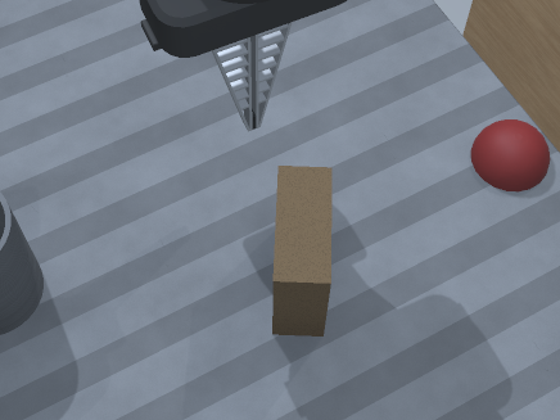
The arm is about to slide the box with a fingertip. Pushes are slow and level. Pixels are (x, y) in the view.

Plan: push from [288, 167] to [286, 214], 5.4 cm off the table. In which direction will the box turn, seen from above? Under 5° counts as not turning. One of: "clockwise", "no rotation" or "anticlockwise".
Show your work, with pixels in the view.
In the view, it goes mostly down.
The center of mass is at [301, 253]. Projected to the push's height, it's at [301, 246].
The push's line passes left of the center of mass.
Pushing down, left of the center of mass, turns it counterclockwise.
Answer: anticlockwise
